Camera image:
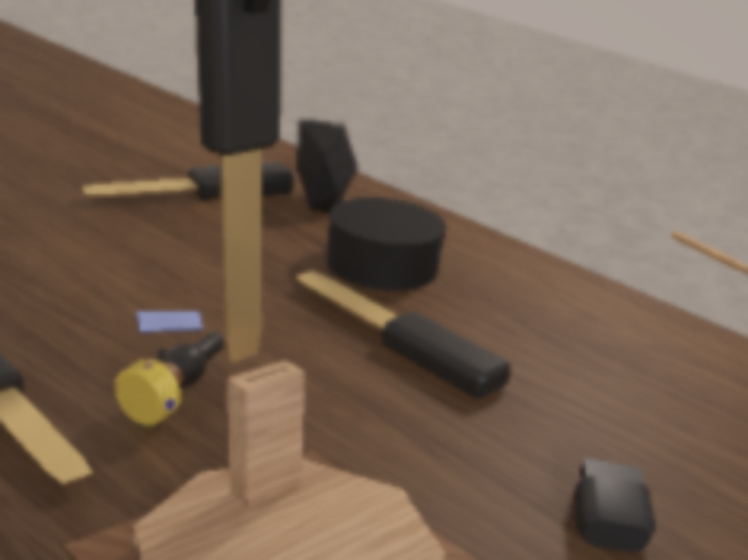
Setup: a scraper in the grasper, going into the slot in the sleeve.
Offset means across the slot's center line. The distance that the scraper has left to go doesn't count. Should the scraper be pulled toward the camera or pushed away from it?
pulled
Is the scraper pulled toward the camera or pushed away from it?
pushed
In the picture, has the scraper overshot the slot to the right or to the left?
It has overshot to the left.
